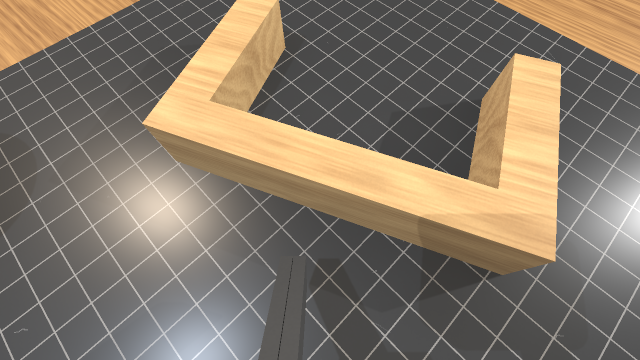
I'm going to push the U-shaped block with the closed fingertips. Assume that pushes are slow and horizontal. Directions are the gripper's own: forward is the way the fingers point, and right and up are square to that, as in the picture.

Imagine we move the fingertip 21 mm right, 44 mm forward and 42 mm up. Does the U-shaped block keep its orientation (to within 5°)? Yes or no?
Yes

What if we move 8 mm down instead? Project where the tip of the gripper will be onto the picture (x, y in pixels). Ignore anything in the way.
(295, 290)
